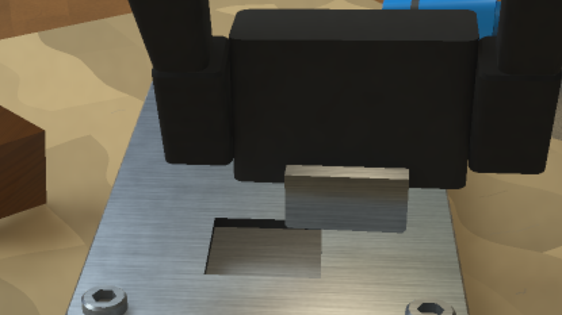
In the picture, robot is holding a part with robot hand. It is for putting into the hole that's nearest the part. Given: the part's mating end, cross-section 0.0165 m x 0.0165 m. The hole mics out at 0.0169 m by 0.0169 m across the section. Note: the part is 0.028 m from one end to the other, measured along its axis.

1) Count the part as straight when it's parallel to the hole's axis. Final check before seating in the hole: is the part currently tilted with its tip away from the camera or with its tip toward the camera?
It is tilted with its tip 3° away from the camera.
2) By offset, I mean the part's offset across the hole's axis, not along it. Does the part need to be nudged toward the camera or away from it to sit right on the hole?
Away from it
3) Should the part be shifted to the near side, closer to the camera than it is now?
No
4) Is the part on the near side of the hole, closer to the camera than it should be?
Yes
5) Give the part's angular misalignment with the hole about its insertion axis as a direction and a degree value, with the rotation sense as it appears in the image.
clockwise 3 deg
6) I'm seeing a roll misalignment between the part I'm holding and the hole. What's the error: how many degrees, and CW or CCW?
3° CW
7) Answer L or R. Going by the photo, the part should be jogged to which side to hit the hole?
L
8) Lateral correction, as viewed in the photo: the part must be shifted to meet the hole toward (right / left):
Left
